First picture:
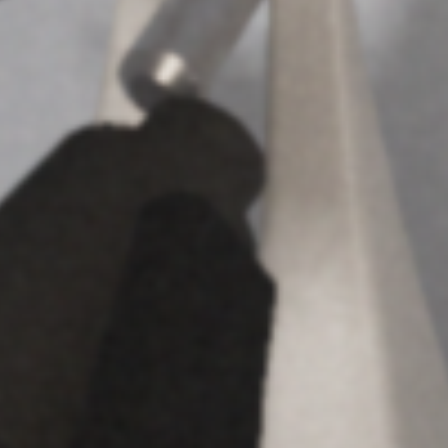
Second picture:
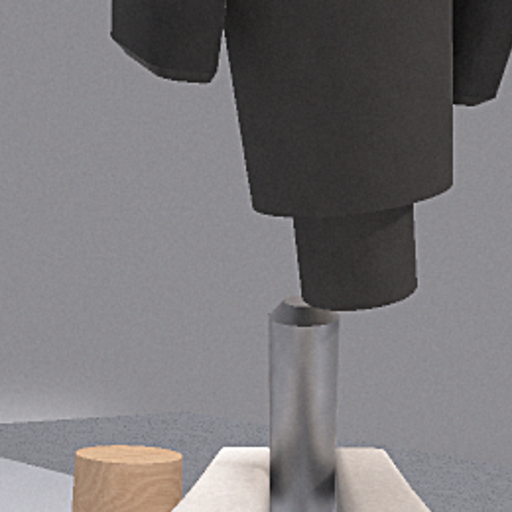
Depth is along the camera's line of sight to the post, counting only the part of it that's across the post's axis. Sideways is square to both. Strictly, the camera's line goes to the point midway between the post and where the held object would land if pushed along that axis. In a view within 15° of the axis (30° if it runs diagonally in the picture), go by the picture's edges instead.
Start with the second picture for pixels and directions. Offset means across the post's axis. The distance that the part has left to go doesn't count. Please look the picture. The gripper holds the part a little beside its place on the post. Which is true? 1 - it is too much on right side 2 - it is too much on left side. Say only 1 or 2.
1
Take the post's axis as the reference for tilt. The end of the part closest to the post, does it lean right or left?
It leans right.
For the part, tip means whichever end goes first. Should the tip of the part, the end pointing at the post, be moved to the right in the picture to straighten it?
No
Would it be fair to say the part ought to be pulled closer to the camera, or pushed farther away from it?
pushed
